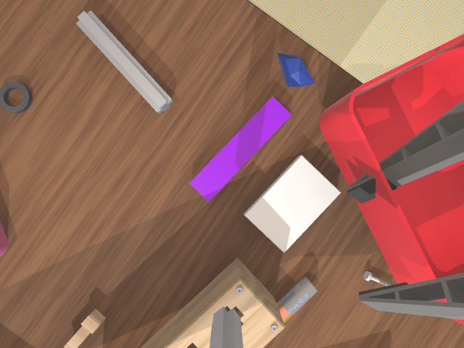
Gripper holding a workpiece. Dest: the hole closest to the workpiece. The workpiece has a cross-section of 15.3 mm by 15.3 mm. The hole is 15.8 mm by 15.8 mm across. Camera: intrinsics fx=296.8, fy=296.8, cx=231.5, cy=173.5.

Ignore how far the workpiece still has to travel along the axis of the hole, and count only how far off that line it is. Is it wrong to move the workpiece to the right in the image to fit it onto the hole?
No

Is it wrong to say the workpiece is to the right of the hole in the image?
Yes

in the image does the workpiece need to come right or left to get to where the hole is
right

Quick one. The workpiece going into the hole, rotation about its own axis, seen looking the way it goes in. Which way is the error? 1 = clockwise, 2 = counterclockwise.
1

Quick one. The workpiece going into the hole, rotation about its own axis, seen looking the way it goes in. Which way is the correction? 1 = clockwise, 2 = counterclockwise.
2

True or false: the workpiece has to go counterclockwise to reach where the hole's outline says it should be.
True.

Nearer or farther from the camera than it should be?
nearer

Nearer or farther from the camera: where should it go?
farther
